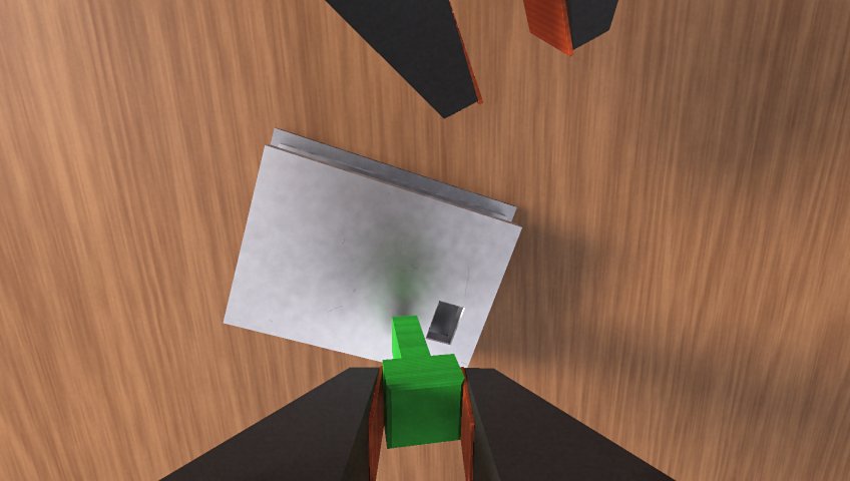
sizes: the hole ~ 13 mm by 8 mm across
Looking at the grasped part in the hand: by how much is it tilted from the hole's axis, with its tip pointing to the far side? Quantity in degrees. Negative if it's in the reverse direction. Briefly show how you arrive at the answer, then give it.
If it were straight, the grasped part would be seen about 27° from end-on
It's seen about 31° from end-on
Its tail end leans 31 - 27 = 4° to the far side, so its tip points to the near side
Final answer: -4
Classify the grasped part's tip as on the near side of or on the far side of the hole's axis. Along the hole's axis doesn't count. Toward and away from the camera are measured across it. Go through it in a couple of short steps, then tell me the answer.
Tip at (404, 333), hole at (445, 323)
Gap along the axis ≈ 6.6 mm
Pushed straight in, it lands at (403, 324)
Its miss has a component of 7.0 px to the near side
Scale that way ≈ 2.88 px/mm
Offset = 7.0 / 2.88 = 2.4 mm
Final answer: near side
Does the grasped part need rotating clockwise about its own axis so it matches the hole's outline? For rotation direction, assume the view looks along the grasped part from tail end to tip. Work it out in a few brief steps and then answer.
Across its tip, its midline runs from (392, 334) to (416, 333)
Matched to the hole, that would run from (392, 331) to (415, 336)
So it's rolled about 18° counterclockwise
Final answer: yes
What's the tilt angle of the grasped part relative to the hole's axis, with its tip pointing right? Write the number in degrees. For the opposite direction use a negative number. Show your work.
Tip at (404, 333)
30 mm back along its center line: (421, 398)
If it were straight, that would be at (409, 392)
The difference has a component of 10.4 px right
At about 4.27 px/mm, that's 10.4 / 4.27 = 2.4 mm
Its tail end leans asin(2.4 / 30) = 5° that way, so its tip points left
Final answer: -5
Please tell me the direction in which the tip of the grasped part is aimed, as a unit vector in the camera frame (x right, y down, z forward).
[-0.18, -0.32, 0.93]
